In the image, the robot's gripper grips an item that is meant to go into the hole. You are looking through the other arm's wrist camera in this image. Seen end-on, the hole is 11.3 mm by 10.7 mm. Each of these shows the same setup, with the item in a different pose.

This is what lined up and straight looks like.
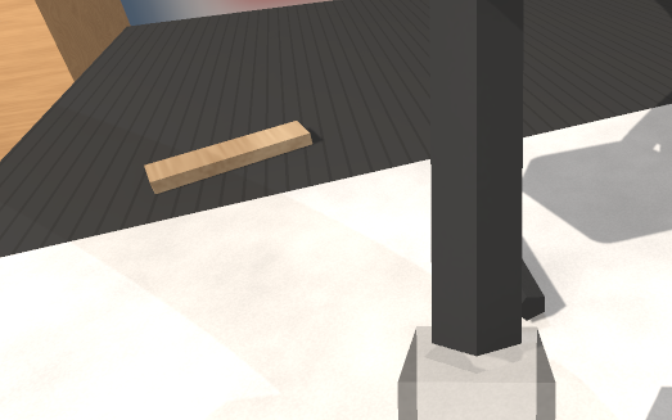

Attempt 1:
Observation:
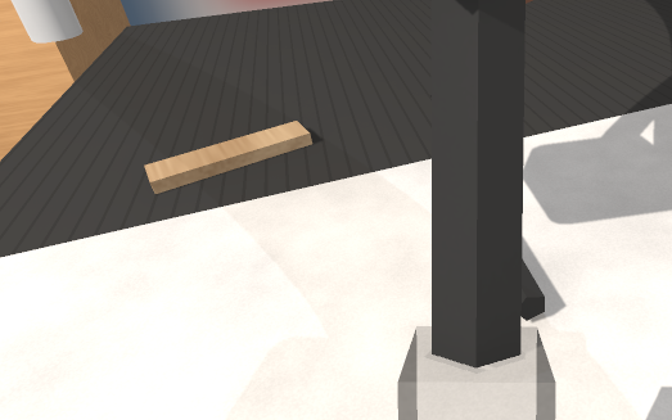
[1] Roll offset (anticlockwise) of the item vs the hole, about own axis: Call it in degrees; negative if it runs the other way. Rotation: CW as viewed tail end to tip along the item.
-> 0
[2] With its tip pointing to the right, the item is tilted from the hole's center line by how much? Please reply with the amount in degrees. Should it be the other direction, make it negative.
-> 0
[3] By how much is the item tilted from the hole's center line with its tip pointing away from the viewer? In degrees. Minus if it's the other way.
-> 0

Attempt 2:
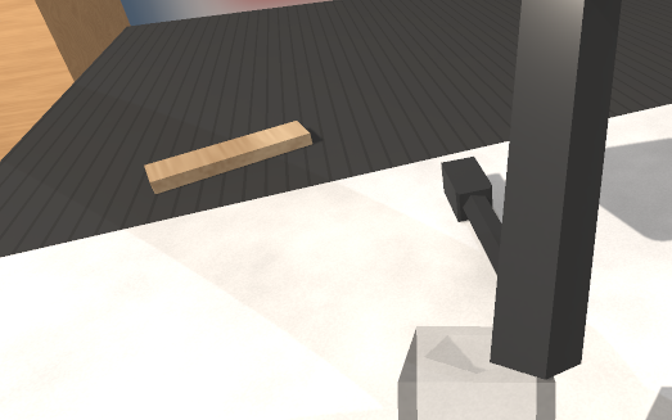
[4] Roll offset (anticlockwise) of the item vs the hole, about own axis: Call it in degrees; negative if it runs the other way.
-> +8
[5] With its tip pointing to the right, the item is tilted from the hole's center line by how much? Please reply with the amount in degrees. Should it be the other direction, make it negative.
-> -5
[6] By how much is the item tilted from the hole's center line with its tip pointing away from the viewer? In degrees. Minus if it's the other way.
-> +2

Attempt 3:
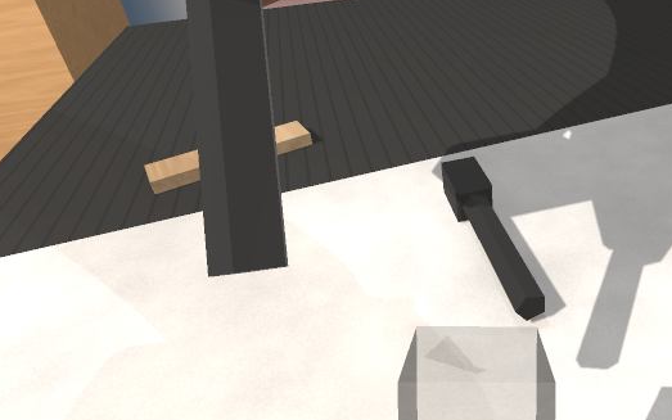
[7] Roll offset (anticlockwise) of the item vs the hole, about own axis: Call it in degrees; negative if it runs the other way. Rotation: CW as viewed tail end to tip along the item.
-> 0
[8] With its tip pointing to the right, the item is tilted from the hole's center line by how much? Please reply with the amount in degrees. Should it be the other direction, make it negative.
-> +5
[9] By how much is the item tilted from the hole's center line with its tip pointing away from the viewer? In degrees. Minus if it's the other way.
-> -13

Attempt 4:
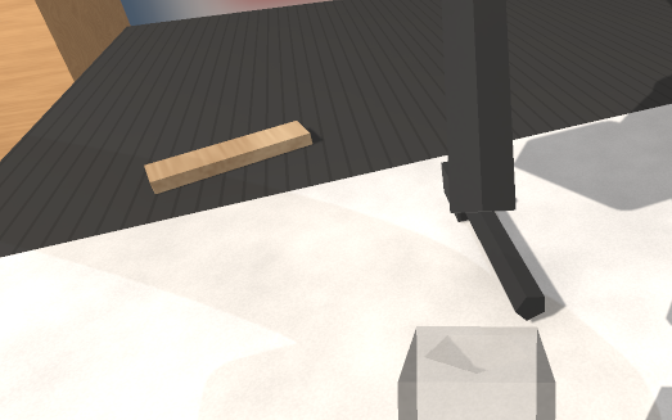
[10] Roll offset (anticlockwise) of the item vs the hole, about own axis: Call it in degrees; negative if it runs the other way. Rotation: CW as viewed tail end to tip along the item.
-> -2
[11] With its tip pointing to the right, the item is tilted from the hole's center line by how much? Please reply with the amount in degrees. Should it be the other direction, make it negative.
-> +3
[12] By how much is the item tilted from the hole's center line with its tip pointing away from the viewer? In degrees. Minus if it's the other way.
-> -8
